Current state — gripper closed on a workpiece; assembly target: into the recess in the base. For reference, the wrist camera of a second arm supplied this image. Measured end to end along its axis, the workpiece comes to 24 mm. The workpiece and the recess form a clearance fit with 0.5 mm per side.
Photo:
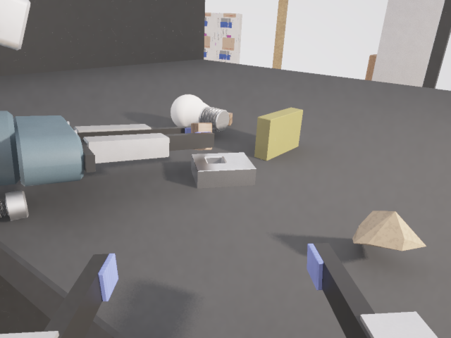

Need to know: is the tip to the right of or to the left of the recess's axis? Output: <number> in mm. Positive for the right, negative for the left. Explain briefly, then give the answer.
Tip at [201, 149], recess at [215, 159]
Gap along the axis ≈ 4.6 mm
Pushed straight in, it lands at [201, 154]
Its miss has a component of 14.5 px to the left
Scale that way ≈ 1.13 px/mm
Offset = 14.5 / 1.13 = 12.8 mm
Answer: -12.8
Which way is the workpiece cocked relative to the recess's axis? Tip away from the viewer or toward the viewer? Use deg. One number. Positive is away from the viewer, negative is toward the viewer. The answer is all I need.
-16
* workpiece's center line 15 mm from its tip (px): [201, 132]
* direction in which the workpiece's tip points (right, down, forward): [0.00, 0.99, 0.13]
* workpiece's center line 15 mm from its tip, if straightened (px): [201, 133]
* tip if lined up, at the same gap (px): [215, 154]
